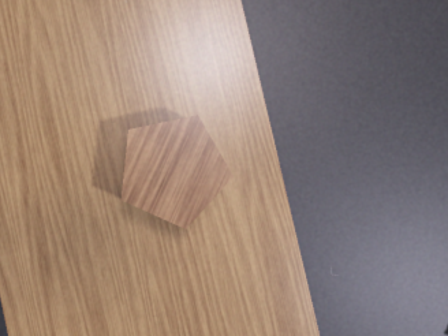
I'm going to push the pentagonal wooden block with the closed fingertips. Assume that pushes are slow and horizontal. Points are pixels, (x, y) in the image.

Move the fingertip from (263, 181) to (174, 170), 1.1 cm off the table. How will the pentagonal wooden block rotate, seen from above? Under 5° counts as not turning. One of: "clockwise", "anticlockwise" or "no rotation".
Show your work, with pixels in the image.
In the image, it goes mostly left.
The center of mass is at (172, 170).
The push's line passes through the center of mass.
Pushing left, through the center of mass, slides it with almost no turn.
Answer: no rotation
